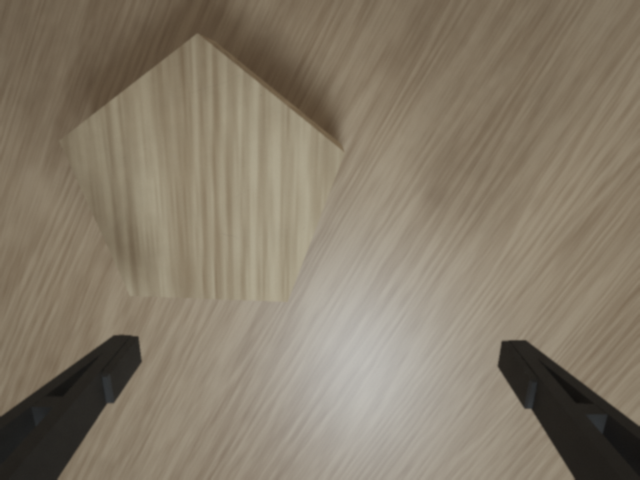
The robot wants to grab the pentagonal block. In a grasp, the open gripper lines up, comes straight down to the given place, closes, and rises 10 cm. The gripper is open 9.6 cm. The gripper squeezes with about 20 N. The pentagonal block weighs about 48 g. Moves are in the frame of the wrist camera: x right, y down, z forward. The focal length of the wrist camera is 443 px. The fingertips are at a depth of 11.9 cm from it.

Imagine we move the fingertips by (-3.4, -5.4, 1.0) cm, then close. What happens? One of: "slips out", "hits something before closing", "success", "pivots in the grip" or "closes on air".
success

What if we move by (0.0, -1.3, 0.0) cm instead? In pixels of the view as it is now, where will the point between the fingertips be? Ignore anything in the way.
(319, 302)

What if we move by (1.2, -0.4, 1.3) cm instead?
(360, 326)
